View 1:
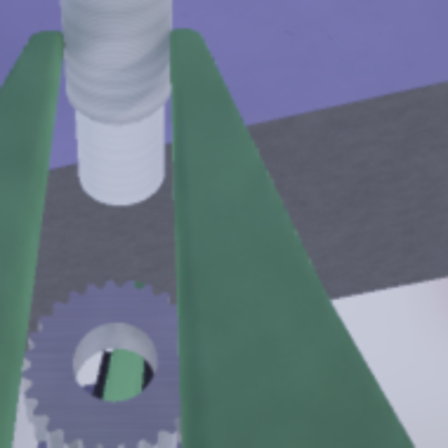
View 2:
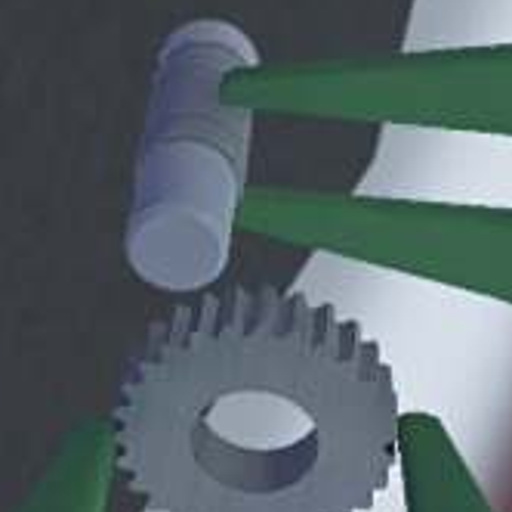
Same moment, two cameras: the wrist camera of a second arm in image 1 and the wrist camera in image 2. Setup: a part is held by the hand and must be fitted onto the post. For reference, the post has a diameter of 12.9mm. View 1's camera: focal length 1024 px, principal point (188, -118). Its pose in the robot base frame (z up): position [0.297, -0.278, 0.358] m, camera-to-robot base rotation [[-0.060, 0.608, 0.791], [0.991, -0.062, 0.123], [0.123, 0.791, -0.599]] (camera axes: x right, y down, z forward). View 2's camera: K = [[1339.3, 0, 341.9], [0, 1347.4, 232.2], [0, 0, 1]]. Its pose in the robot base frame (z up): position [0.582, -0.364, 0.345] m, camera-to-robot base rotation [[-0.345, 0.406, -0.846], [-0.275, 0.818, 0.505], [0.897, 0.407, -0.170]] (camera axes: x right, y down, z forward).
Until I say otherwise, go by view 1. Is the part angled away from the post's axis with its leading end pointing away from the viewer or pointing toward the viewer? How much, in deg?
toward, 2.1°
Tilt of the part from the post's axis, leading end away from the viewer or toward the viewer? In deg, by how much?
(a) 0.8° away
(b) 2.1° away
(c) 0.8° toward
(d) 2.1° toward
d
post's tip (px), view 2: (175, 251)
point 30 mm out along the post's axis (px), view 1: (126, 302)
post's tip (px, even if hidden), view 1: (122, 176)
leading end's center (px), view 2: (259, 400)
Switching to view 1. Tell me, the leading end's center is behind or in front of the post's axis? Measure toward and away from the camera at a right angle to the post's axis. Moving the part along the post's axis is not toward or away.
in front
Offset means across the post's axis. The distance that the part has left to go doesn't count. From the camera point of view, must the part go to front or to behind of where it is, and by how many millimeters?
To behind, 12 mm
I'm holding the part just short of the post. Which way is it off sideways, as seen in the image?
Left.
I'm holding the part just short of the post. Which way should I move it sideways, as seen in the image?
Right.
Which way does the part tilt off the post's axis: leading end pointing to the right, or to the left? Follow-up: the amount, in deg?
right, 0.8°
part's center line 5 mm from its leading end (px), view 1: (115, 379)
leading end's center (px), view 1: (115, 360)
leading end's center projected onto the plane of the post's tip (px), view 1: (110, 238)
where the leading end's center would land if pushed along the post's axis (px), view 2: (269, 255)
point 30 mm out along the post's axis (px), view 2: (148, 405)
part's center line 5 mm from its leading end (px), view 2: (256, 430)
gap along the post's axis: 29 mm
